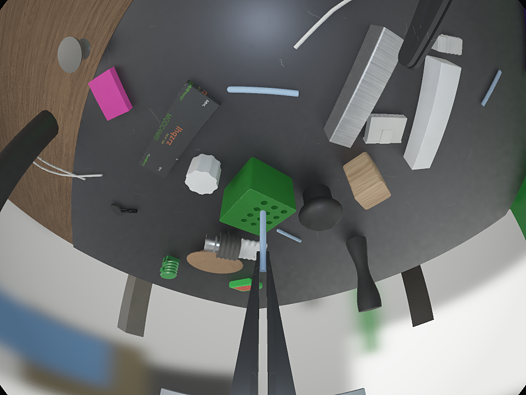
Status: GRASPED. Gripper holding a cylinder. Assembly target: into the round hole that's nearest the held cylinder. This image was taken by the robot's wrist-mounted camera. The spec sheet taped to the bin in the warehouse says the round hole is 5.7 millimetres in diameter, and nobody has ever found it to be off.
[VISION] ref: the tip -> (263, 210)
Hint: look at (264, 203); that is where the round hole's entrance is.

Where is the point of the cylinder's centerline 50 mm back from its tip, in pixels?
(263, 270)

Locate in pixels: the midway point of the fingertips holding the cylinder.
(263, 253)

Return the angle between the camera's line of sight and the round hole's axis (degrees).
51 deg

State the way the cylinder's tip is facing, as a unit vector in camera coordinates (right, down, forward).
[0.00, -0.76, 0.65]

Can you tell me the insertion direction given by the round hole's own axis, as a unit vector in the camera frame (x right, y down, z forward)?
[0.00, -0.76, 0.65]

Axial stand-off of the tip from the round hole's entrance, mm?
7.1 mm

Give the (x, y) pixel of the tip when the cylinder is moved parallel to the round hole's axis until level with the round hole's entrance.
(263, 203)
